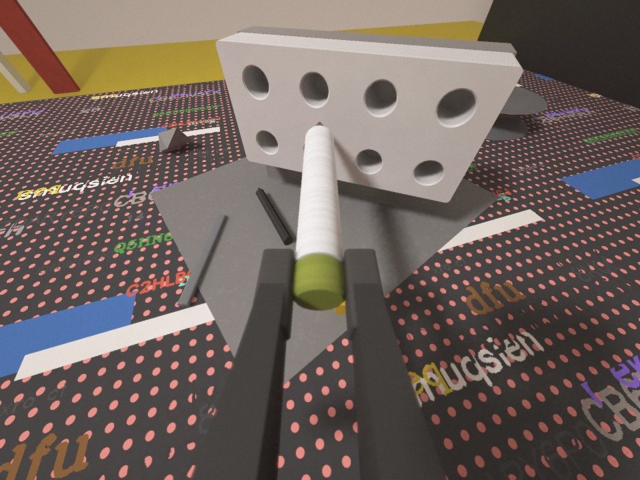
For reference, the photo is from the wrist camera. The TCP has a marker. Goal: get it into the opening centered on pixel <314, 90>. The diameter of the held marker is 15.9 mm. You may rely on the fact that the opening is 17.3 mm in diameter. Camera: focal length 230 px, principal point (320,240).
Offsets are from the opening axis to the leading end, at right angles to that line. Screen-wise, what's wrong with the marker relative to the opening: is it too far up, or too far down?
It's too far down on the screen.

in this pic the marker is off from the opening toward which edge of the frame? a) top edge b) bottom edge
b

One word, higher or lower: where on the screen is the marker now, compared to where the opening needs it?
lower

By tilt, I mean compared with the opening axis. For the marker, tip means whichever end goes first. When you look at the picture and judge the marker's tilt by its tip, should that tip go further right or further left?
The tip should go further right.

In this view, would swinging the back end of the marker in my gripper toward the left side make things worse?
No

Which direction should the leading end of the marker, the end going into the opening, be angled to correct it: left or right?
right

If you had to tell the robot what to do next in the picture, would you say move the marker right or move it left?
I'd say move it left.
